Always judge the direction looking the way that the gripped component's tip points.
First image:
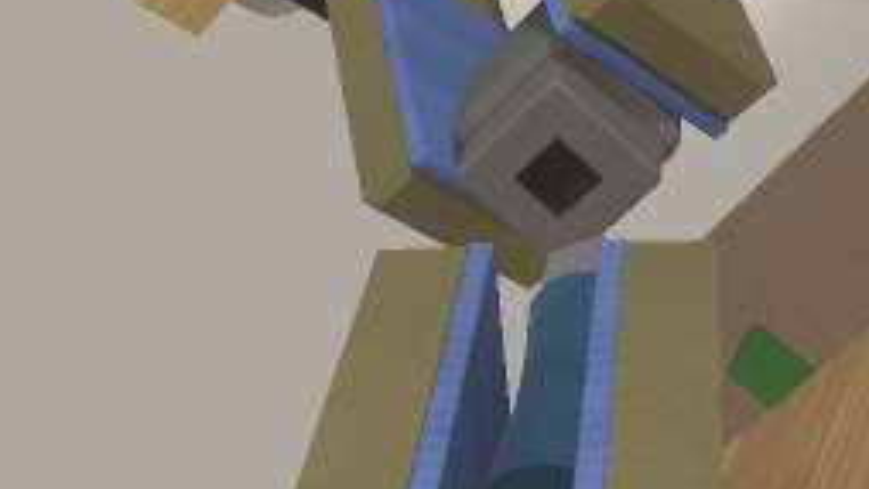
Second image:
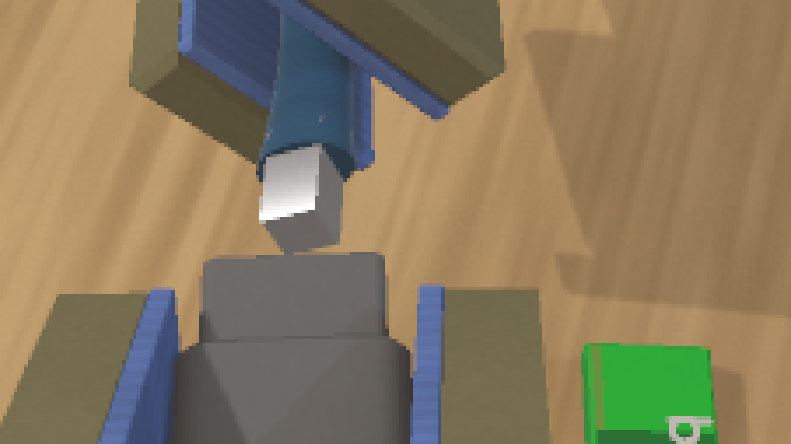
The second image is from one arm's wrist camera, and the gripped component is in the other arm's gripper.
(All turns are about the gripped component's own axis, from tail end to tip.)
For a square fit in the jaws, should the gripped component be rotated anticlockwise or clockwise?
clockwise
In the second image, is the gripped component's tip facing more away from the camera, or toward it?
toward
